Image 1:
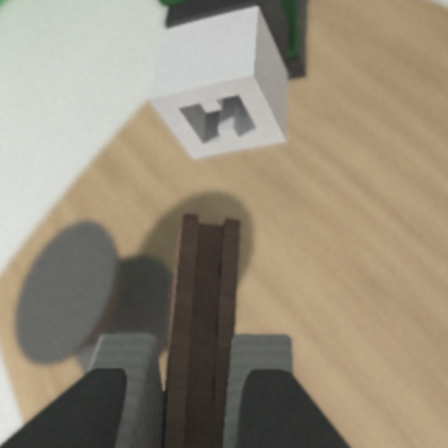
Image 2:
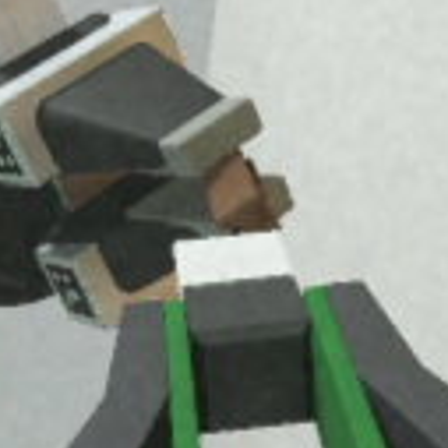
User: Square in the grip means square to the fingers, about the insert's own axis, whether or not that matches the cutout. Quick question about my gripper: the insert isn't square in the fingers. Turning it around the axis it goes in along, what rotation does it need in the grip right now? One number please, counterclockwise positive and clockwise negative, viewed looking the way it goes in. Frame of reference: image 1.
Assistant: 14°
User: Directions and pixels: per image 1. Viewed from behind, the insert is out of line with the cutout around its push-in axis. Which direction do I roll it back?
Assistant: Counterclockwise
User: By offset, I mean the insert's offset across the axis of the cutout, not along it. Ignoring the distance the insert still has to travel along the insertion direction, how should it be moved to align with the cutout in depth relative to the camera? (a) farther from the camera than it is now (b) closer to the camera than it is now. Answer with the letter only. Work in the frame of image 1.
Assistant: b
